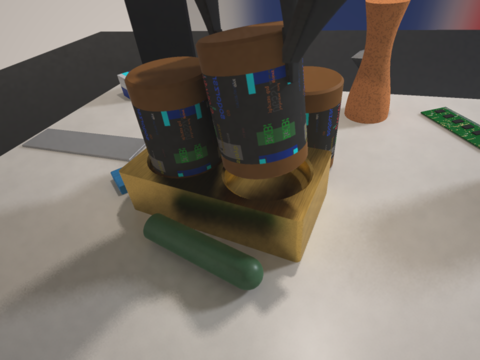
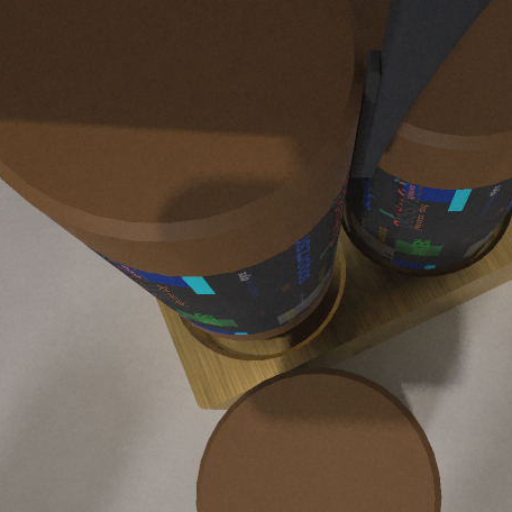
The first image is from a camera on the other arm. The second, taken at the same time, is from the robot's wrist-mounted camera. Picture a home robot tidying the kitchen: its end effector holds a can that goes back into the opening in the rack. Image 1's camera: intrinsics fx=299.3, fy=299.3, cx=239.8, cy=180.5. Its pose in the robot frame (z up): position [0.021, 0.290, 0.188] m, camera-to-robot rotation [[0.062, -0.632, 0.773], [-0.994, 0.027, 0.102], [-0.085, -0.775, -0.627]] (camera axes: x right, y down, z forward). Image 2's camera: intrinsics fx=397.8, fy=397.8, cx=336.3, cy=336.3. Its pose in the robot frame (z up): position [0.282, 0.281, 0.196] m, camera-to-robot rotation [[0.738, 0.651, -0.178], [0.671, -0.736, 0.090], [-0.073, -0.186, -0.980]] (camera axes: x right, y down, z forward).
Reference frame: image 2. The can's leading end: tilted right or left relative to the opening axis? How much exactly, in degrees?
left, 8°

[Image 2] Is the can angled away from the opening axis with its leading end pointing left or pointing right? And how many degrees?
left, 8°
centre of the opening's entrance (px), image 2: [257, 272]
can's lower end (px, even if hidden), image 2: [248, 257]
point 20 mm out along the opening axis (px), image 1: [266, 148]

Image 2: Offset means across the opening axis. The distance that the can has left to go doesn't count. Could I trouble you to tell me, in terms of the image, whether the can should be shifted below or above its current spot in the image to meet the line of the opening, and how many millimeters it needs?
Below, 1 mm

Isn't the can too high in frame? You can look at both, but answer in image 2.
Yes
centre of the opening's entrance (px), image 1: [266, 170]
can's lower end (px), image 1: [264, 157]
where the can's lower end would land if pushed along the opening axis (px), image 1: [265, 170]
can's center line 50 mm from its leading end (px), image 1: [255, 93]
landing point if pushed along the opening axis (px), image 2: [257, 269]
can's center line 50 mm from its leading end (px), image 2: [219, 182]
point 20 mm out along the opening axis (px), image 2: [242, 253]
